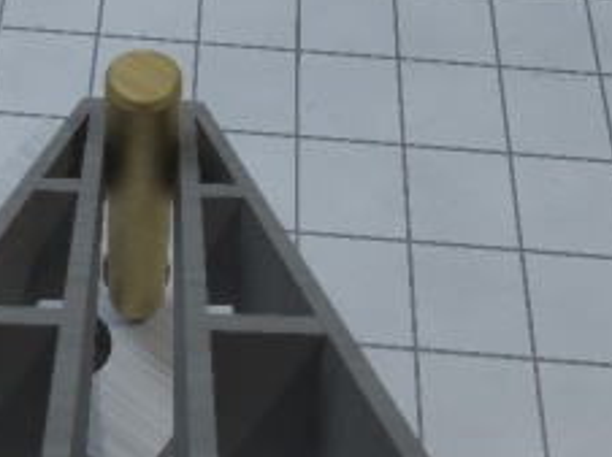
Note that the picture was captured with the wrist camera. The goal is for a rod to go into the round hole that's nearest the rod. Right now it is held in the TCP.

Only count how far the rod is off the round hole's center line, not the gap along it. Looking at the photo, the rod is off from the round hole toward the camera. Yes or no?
Yes
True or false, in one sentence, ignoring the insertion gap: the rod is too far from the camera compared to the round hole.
False, it is not too far from the camera.
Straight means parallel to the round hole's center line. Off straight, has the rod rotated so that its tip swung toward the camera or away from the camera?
Toward the camera
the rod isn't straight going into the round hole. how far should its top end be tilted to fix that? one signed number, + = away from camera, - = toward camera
-3°
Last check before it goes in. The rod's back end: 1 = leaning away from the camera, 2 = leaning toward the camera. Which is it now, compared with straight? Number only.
1
